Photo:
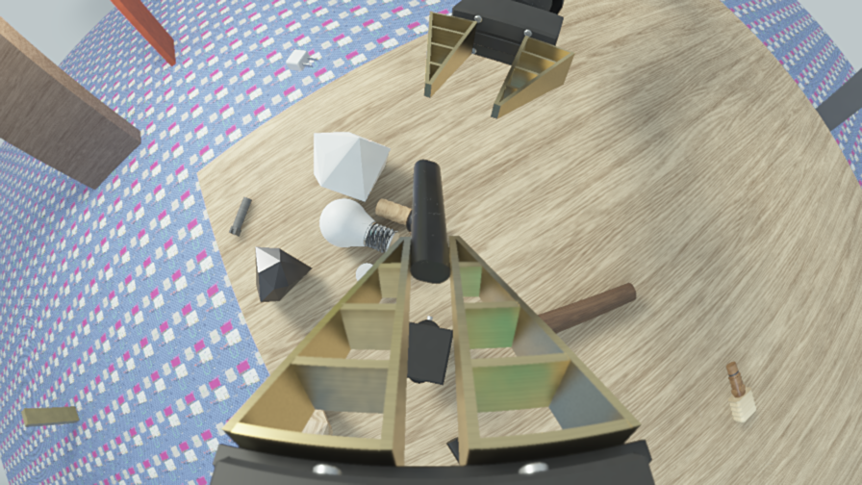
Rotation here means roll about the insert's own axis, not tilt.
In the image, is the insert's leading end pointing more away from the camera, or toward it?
Away
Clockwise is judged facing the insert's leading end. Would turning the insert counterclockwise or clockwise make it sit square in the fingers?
Clockwise
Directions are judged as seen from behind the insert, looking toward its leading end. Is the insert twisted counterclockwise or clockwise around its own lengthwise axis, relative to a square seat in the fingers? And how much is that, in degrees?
Clockwise, 19.8°
